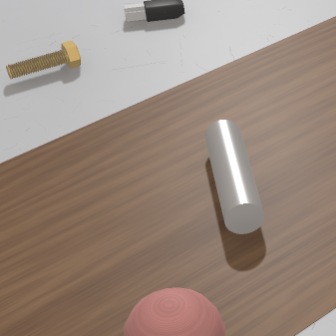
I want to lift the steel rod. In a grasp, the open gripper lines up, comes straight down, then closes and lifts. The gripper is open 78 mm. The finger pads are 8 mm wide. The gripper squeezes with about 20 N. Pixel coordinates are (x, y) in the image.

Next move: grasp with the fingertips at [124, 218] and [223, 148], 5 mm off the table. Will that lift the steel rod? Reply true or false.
false
